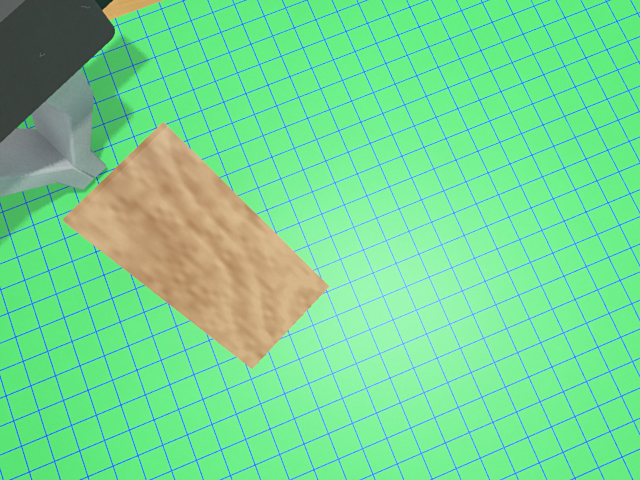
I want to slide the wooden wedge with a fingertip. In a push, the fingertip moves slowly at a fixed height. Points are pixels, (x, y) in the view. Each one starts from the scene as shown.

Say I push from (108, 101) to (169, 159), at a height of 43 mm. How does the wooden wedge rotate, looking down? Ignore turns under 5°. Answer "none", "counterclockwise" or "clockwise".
clockwise

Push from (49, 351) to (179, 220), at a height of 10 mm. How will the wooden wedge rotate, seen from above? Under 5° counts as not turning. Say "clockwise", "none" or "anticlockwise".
clockwise

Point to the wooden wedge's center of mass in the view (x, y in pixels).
(196, 239)

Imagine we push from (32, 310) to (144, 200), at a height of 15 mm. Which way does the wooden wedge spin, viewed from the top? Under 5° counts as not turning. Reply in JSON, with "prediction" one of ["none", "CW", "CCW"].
{"prediction": "CW"}

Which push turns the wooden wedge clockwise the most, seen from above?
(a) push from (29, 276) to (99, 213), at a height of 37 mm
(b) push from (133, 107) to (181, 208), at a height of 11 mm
(a)

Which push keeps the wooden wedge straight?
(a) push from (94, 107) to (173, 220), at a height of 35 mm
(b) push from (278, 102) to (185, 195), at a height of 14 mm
(a)
